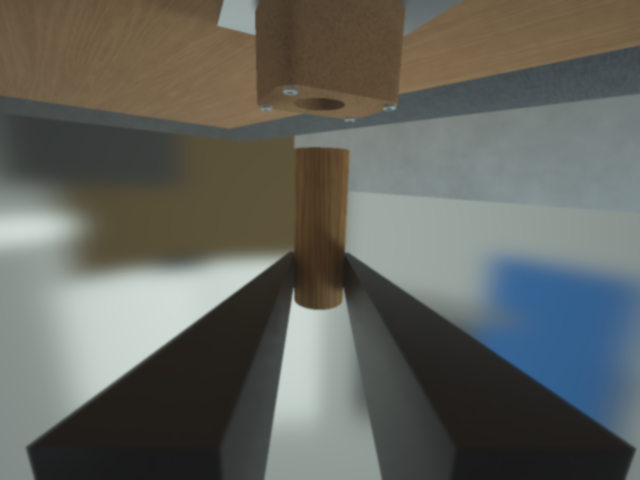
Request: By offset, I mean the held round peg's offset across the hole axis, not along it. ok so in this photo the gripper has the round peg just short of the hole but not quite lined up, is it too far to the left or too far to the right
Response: too far to the right
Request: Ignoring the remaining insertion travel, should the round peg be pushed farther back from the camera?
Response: Yes.
